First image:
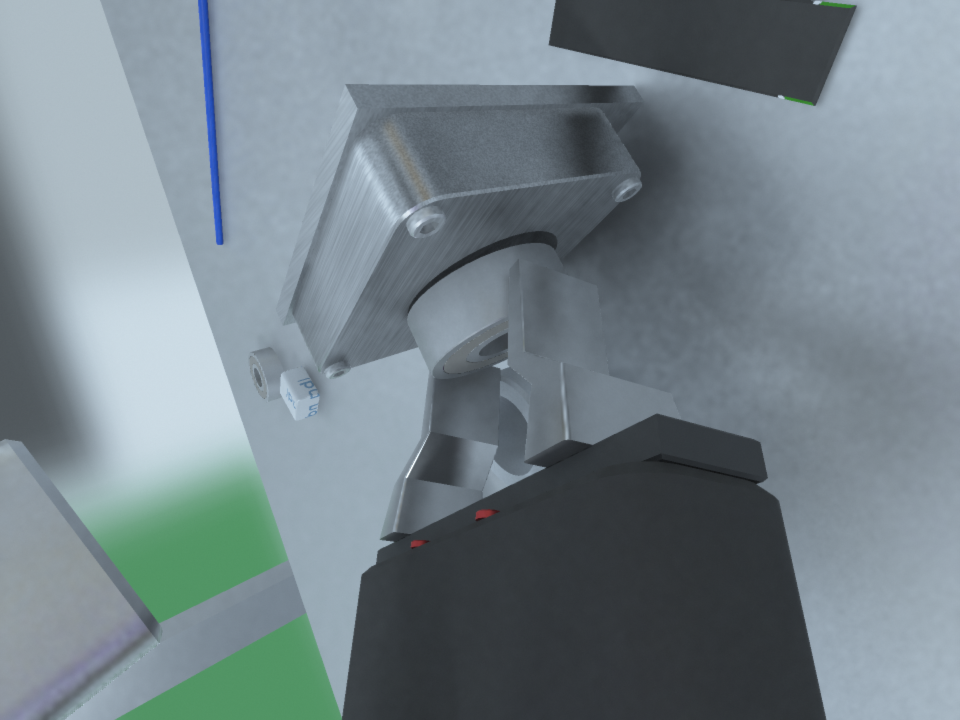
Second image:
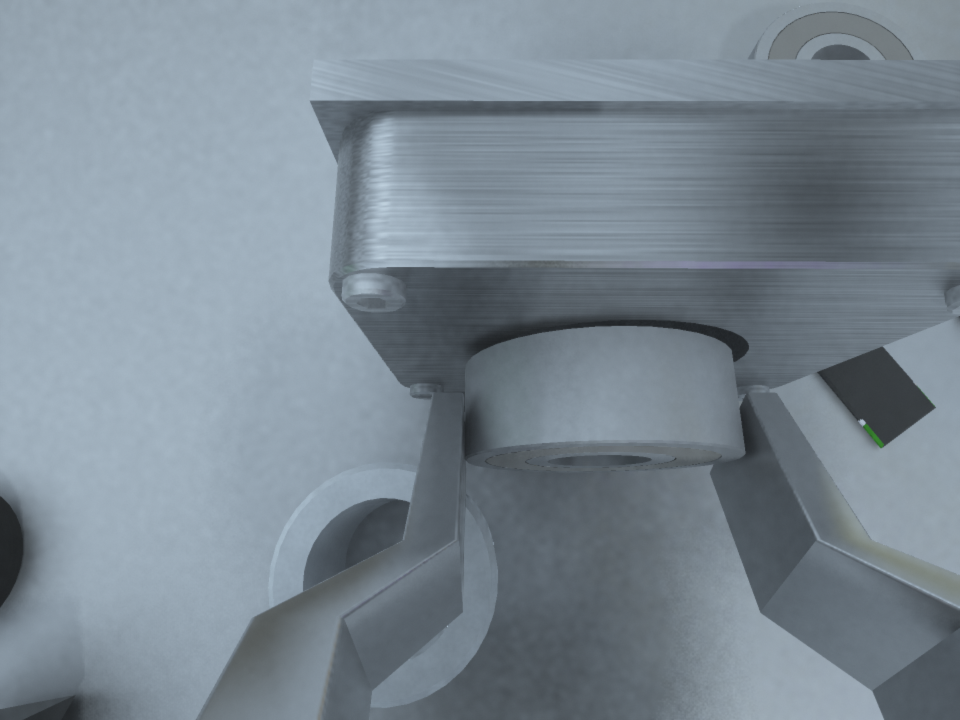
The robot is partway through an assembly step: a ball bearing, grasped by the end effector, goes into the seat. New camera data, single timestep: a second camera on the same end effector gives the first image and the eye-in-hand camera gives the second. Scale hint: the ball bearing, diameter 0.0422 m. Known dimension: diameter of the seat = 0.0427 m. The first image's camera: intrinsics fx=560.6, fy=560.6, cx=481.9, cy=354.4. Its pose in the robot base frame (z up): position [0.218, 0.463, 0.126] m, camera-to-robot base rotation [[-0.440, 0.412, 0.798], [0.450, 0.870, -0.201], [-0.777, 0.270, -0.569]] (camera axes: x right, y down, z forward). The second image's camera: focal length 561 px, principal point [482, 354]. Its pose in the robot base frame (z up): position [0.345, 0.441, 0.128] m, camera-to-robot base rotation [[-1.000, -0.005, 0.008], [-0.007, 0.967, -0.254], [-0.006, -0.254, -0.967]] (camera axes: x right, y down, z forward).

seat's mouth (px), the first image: [483, 281]
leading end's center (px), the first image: [482, 290]
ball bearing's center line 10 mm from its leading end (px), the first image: [499, 324]
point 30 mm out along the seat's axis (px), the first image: [538, 384]
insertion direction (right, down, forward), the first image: [-0.45, -0.87, 0.20]
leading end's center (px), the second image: [593, 369]
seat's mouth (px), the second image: [607, 360]
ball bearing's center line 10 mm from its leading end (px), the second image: [596, 429]
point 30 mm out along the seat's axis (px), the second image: [616, 552]
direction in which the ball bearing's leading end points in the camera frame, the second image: [0.00, -0.96, 0.29]
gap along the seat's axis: 1.5 mm
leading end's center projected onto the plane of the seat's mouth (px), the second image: [592, 360]
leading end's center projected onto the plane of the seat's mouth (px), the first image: [479, 285]

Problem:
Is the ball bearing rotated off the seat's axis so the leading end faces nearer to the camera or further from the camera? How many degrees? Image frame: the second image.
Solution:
2° further

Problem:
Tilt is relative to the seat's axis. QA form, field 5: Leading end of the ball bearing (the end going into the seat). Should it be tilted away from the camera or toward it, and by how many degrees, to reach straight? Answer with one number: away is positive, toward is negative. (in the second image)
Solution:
-2°

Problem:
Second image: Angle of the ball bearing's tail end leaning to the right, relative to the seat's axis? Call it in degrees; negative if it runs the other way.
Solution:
1

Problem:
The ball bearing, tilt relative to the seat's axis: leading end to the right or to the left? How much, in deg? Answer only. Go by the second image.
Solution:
1° left

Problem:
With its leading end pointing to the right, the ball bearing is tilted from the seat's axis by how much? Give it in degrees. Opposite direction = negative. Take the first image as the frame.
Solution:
1
